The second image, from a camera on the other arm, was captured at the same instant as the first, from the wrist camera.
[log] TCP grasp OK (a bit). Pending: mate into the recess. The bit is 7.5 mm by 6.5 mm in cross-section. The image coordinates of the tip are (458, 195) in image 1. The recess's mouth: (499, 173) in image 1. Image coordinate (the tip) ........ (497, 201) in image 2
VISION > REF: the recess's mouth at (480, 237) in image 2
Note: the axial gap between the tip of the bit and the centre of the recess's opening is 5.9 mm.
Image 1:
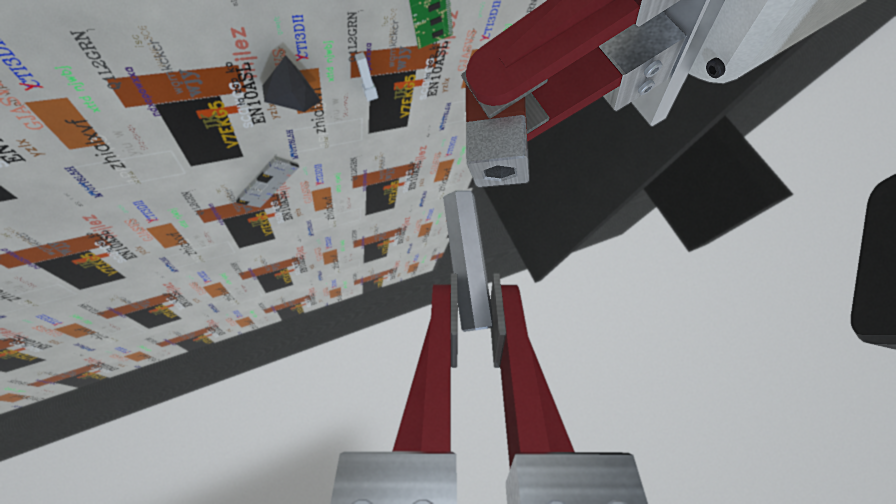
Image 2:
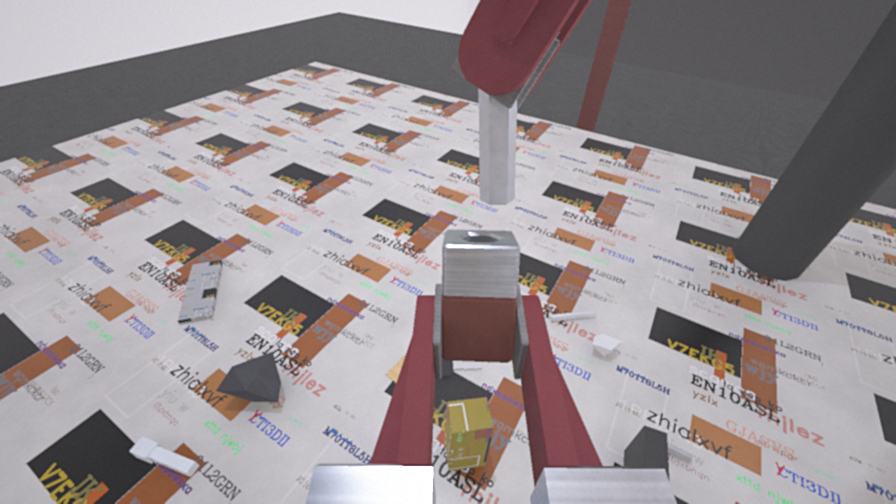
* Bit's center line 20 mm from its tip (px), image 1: (471, 281)
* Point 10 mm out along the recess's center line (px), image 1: (500, 214)
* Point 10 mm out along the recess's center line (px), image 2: (482, 186)
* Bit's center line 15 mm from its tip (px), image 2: (497, 129)
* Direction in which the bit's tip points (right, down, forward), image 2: [0.04, 0.92, 0.40]
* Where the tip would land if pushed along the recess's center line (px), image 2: (495, 227)
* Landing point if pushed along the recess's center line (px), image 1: (458, 171)
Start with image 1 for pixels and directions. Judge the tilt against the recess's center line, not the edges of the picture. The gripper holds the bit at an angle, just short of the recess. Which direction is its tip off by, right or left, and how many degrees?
Left, 7.6 degrees
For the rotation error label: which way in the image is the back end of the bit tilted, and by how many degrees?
Right, 7.6°
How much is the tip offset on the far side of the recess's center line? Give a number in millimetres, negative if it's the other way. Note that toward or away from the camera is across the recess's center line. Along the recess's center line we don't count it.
-2.4
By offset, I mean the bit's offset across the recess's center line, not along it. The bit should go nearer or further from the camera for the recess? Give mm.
Further, 2.4 mm.
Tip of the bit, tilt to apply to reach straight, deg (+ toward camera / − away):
-1.9°
